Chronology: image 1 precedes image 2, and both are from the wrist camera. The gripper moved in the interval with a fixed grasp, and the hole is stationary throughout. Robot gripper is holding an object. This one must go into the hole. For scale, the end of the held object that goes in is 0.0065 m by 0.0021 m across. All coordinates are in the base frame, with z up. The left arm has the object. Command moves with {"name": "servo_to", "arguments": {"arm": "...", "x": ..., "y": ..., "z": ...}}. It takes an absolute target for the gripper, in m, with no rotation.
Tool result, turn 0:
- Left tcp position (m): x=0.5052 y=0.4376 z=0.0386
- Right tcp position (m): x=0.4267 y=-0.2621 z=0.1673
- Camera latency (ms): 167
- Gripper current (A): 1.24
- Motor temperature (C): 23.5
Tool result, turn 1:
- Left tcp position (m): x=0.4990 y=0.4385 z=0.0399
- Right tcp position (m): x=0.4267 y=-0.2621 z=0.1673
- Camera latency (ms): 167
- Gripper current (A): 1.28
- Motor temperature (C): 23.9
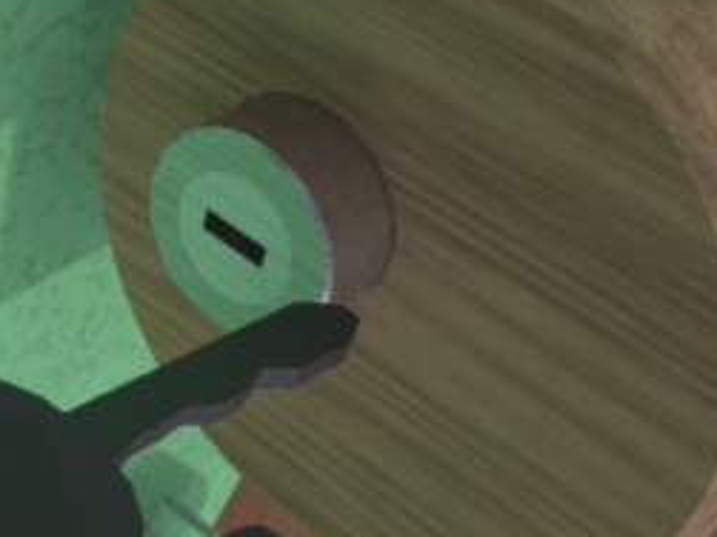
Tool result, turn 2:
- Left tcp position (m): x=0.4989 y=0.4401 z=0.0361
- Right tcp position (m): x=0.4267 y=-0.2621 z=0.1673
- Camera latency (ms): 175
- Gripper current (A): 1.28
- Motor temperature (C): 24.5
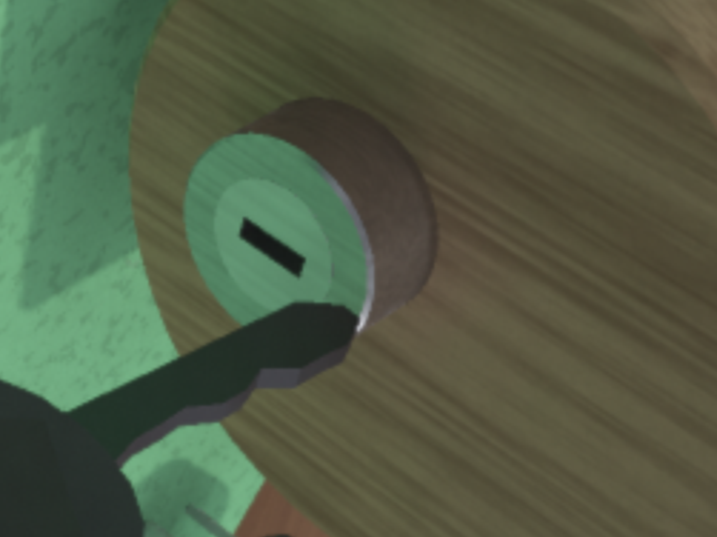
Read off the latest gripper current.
1.28 A
